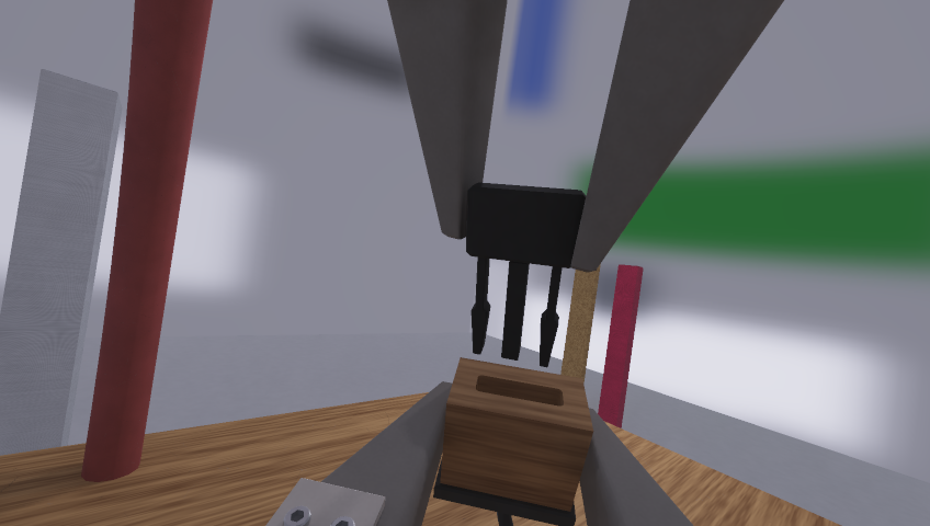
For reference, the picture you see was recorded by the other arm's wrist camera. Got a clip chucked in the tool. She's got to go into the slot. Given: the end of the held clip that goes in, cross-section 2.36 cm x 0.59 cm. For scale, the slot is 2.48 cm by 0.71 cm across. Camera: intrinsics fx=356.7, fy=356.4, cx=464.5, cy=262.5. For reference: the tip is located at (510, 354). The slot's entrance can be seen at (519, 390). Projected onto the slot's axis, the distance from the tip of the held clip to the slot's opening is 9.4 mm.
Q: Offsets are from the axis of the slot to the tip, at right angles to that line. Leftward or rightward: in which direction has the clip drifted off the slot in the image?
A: Leftward
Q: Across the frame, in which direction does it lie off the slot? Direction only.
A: left
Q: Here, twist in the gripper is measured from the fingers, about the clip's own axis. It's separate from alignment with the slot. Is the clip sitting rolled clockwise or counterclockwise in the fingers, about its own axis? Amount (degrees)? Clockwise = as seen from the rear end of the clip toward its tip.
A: counterclockwise, 11.5°
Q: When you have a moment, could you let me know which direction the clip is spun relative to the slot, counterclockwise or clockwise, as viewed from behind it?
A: Clockwise
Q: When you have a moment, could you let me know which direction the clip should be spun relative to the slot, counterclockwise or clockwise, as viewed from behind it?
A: Counterclockwise
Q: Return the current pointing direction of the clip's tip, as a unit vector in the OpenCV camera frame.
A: [-0.03, 0.93, 0.37]
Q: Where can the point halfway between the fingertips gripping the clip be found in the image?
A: (518, 248)
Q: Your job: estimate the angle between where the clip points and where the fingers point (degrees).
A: 3.9°
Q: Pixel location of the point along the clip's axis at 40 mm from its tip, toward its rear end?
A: (523, 218)
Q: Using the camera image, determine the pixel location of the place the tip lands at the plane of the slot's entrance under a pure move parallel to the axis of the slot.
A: (506, 380)
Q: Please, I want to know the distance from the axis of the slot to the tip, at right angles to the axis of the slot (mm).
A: 5 mm
